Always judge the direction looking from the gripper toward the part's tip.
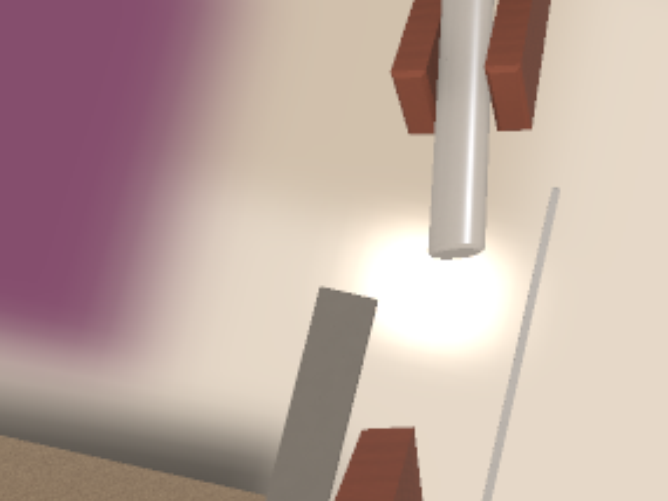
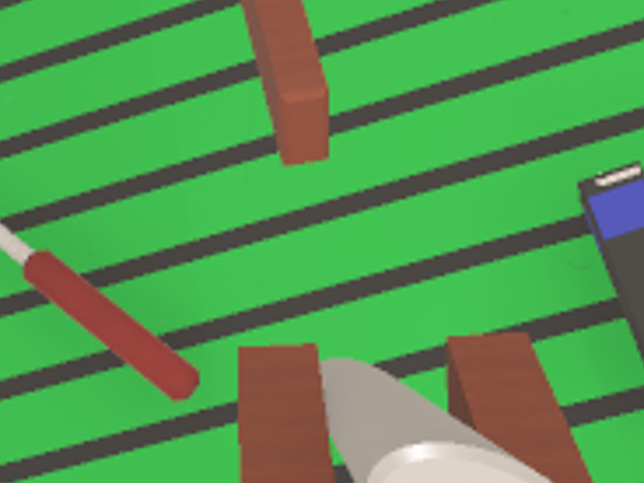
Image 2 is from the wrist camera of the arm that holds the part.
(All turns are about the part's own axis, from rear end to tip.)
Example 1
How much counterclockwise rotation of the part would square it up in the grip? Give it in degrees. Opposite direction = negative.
21
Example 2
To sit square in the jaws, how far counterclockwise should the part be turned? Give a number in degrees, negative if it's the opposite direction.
21
